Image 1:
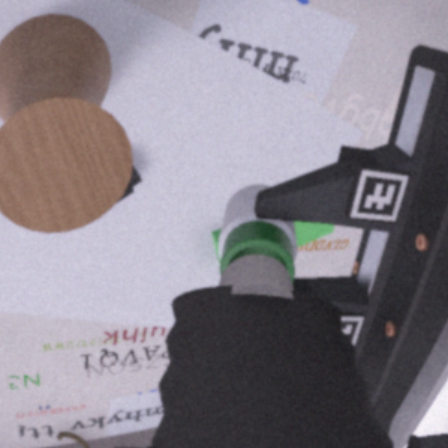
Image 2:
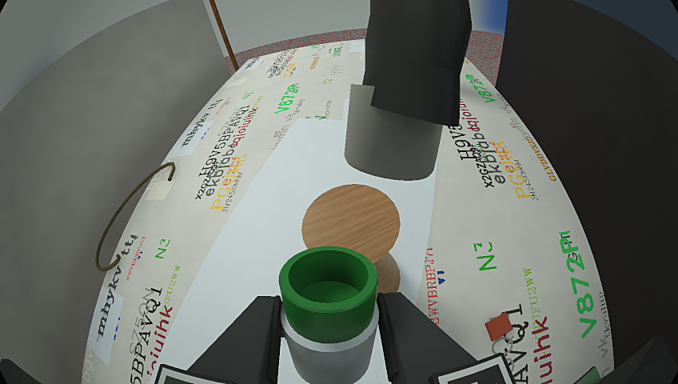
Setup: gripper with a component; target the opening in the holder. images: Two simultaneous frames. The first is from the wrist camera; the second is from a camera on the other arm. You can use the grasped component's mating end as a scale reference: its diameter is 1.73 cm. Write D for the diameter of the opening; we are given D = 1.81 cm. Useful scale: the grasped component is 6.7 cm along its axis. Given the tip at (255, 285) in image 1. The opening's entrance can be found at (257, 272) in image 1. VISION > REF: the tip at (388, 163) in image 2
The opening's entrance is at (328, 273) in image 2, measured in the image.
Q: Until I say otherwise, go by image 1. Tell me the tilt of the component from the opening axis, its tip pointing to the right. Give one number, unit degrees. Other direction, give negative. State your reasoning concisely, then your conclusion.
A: Tip at (255, 285)
30 mm back along its center line: (265, 370)
If it were straight, that would be at (253, 378)
The difference has a component of 12.6 px to the right
At about 5.49 px/mm, that's 12.6 / 5.49 = 2.3 mm
Its back end leans asin(2.3 / 30) = 4° that way, so its tip points to the left
=> -4
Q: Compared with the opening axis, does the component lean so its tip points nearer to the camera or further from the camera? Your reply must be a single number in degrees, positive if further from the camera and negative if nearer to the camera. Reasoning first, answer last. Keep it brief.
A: Tip at (255, 285)
30 mm back along its center line: (265, 370)
If it were straight, that would be at (253, 378)
The difference has a component of 8.1 px nearer to the camera
At about 3.81 px/mm, that's 8.1 / 3.81 = 2.1 mm
Its back end leans asin(2.1 / 30) = 4° that way, so its tip points further from the camera
=> 4
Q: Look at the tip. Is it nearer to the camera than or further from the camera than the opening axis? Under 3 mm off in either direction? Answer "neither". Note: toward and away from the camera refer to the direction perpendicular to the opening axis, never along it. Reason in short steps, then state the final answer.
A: Image 1: tip at (255, 285), opening at (257, 272)
Image 2: tip at (388, 163), opening at (328, 273)
Let g be the gap along the axis, d the offset away from image 1's camera, and s the offset to the right in image 1
s ≈ -0.5 mm
In image 1 it looks 3.2 mm out along the axis: 0.54 g + 0.84 d = 3.2
In image 2 it looks 19.7 mm out along the axis: 0.75 g - 0.07 d - 0.66 s = 19.7
Solving: g = 24.7 mm, d = -12.1 mm
=> Nearer
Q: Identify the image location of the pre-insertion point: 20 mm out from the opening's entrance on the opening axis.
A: (256, 314)
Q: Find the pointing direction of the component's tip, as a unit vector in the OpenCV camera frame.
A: [-0.16, -0.45, 0.88]
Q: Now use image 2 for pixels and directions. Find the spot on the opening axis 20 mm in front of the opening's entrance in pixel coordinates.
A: (326, 190)
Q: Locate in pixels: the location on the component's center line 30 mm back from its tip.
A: (407, 6)
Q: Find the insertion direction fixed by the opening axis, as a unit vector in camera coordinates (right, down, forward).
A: [0.00, 0.93, 0.38]
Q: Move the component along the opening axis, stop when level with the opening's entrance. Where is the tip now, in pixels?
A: (379, 265)
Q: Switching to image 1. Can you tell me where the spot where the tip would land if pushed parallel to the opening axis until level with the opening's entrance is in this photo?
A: (256, 236)
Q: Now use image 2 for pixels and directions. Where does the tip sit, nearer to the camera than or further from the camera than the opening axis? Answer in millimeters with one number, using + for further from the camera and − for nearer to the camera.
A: 3.5
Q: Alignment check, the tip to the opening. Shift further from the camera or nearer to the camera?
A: Nearer
